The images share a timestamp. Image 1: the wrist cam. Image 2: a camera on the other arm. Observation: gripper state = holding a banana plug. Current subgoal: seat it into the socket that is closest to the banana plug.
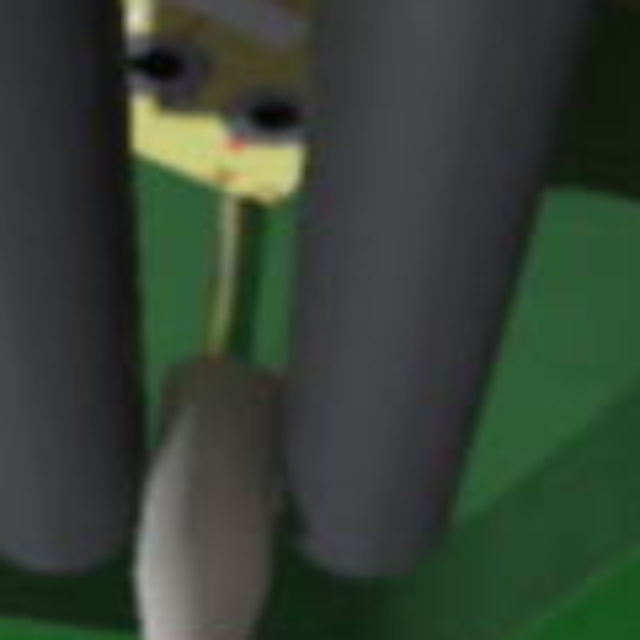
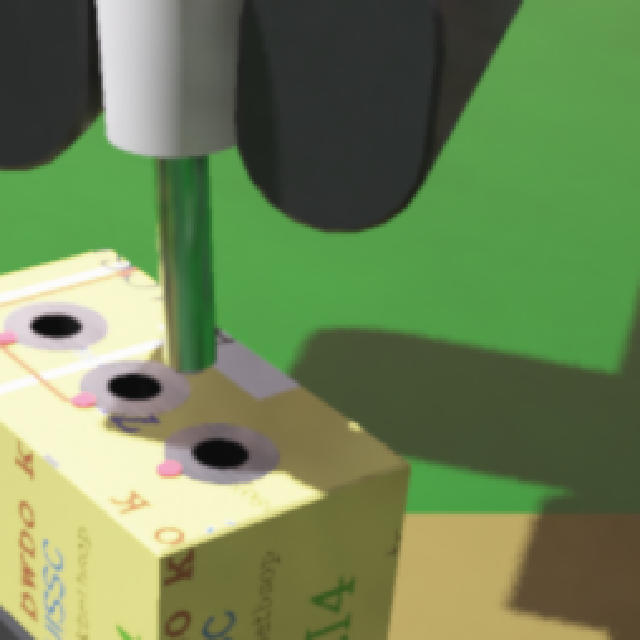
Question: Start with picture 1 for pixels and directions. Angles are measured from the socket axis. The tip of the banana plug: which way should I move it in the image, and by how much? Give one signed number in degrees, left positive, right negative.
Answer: 5°

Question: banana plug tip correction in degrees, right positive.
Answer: -5

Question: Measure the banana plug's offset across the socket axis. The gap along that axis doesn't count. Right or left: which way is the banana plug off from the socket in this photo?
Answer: It's off to the left.

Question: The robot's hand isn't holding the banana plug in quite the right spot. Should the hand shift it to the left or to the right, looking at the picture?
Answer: It should shift it to the right.

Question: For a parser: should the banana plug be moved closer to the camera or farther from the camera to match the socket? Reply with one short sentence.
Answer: It should be moved closer to the camera.

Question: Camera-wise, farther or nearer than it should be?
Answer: Farther
